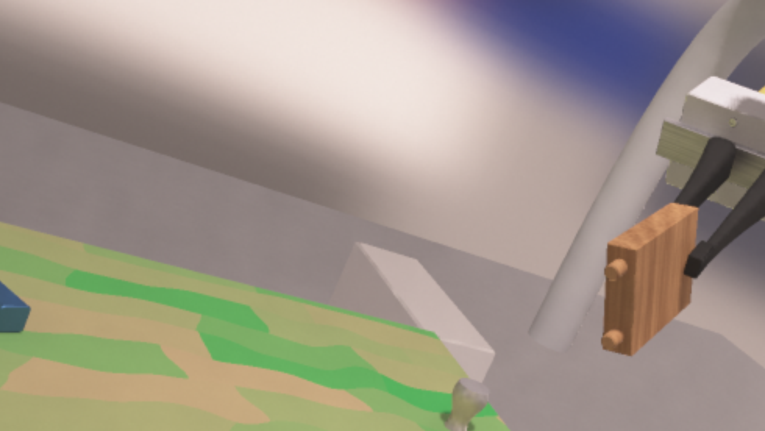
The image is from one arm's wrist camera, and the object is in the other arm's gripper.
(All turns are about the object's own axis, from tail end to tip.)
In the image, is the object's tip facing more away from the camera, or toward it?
Toward
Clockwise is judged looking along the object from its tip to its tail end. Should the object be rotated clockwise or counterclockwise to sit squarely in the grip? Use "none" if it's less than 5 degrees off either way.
Clockwise
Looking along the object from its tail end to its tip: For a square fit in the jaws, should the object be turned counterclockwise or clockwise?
Counterclockwise
